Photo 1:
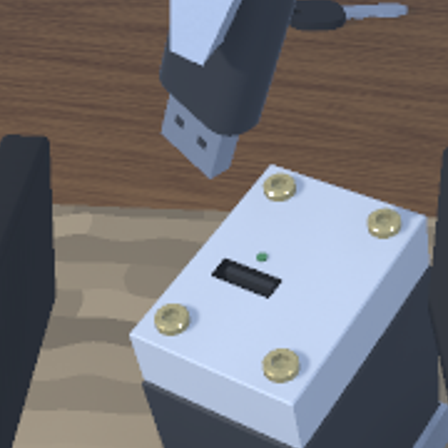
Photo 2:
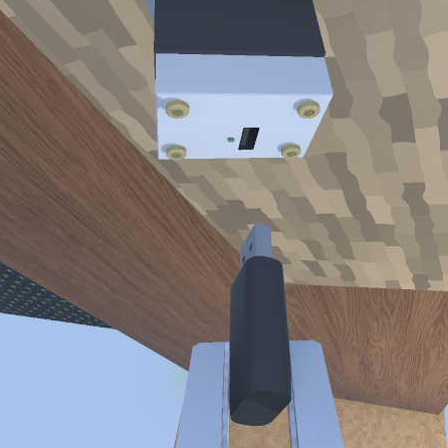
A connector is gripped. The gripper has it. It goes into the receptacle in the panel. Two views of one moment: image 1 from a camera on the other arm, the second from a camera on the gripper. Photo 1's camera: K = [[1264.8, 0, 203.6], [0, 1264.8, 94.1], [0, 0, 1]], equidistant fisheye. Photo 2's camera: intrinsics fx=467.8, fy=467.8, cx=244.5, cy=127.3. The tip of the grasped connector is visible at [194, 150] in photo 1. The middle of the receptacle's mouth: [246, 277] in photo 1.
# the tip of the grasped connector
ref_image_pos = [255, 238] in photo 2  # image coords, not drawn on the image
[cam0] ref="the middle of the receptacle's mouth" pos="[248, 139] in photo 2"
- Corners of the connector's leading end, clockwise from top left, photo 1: [159, 133], [180, 122], [230, 168], [209, 180]
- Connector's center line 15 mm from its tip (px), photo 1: [212, 84]
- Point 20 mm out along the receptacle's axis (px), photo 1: [228, 197]
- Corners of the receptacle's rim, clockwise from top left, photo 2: [243, 127], [259, 127], [253, 149], [237, 149]
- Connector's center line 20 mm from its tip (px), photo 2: [257, 305]
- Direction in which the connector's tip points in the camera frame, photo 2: [-0.01, -0.60, 0.80]
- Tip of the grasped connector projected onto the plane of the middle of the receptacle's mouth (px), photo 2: [245, 148]
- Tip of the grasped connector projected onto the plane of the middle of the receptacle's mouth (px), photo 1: [222, 267]
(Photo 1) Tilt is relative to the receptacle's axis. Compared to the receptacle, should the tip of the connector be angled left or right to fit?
Right.
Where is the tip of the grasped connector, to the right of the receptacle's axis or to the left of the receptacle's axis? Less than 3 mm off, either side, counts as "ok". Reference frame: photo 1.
Left
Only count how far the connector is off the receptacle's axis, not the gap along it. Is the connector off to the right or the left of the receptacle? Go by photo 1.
It's off to the left.
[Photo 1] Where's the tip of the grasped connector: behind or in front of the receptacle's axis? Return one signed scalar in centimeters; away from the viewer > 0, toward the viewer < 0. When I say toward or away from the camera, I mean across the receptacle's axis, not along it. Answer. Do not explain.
0.38
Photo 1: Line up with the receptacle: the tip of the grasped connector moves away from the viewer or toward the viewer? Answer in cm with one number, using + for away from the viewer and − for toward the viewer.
-0.38
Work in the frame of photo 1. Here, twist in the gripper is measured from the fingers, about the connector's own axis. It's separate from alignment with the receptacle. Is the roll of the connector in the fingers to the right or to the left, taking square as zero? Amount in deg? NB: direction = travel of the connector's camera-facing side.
21° left
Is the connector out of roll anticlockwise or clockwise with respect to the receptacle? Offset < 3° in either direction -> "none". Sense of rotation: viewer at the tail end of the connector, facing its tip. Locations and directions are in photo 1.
Clockwise
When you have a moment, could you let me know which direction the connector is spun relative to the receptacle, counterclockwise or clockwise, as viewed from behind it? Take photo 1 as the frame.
Clockwise
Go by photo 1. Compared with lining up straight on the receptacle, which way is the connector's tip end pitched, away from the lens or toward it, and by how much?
Away from the lens, 8°
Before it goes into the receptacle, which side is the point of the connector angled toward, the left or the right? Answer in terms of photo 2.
It's angled toward the right.
